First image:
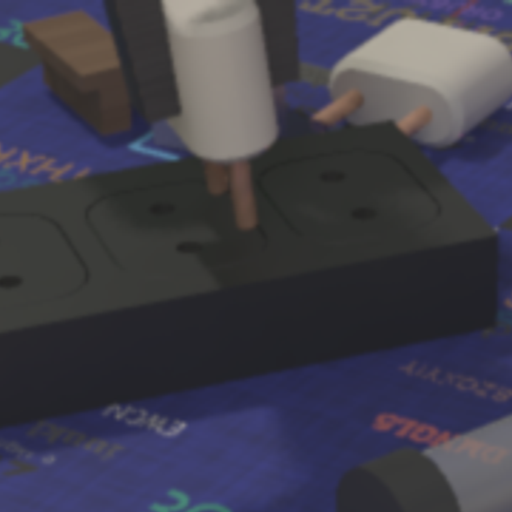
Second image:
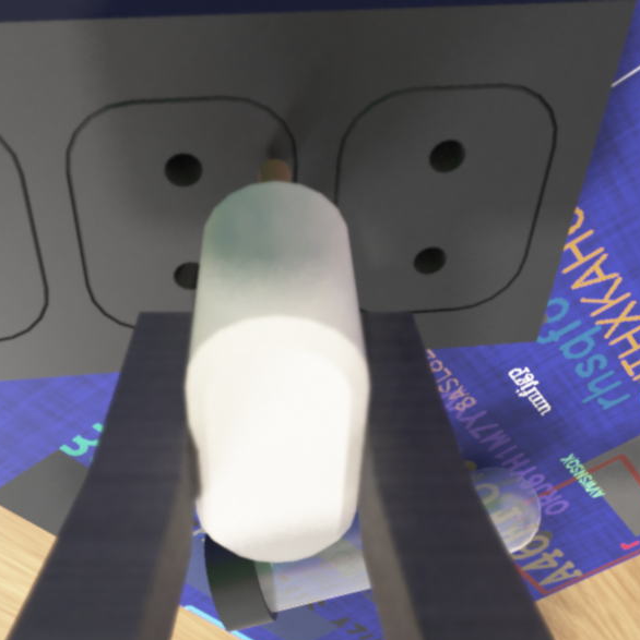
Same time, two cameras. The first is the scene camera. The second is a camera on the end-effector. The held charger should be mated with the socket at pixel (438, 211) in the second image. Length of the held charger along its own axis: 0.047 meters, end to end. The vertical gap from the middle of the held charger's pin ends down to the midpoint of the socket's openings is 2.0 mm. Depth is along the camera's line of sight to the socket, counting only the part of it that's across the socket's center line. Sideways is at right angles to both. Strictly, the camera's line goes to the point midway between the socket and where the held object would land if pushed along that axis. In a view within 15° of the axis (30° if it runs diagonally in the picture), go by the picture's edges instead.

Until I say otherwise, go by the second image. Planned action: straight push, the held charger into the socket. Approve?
No. Swing the held charger's rear end 5° right and 4° farther from the camera, pivoting on its tip. Shift the held charger 24.2 mm right and 9.1 mm farther from the camera. Then push it straight in.
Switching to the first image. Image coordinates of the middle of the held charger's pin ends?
(233, 208)
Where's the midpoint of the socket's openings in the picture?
(348, 195)
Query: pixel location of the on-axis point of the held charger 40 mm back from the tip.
(202, 27)
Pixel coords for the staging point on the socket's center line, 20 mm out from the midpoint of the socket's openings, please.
(346, 106)
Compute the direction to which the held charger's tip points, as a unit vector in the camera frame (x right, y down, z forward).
[0.15, 0.76, 0.64]
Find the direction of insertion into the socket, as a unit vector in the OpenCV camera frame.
[0.03, 0.77, 0.64]
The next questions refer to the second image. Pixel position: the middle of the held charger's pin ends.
(274, 227)
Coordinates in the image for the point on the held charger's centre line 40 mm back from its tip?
(276, 417)
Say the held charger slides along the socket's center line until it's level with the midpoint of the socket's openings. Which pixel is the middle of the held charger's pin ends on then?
(272, 220)
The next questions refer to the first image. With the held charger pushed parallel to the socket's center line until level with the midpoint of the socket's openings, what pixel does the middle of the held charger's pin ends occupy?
(233, 216)
